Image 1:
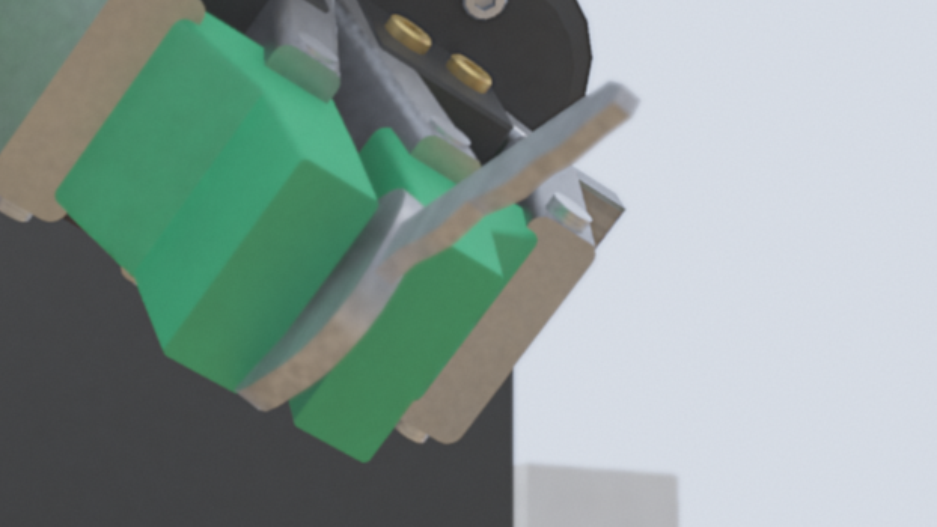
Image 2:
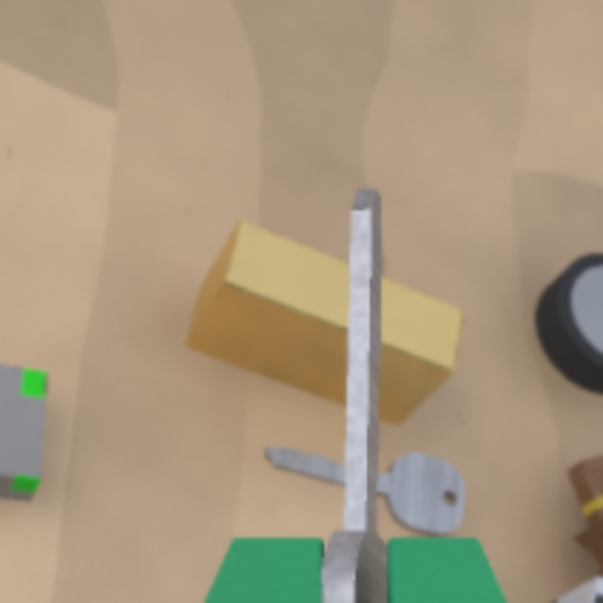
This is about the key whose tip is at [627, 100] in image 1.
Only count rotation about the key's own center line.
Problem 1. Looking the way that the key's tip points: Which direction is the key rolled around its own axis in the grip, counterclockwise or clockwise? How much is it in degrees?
11.5° counterclockwise
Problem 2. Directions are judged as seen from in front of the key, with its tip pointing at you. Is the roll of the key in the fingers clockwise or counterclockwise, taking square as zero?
Clockwise
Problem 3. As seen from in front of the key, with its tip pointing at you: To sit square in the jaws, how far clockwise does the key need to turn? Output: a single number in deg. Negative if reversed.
-11.5
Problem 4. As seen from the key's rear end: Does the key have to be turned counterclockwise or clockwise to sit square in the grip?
Clockwise
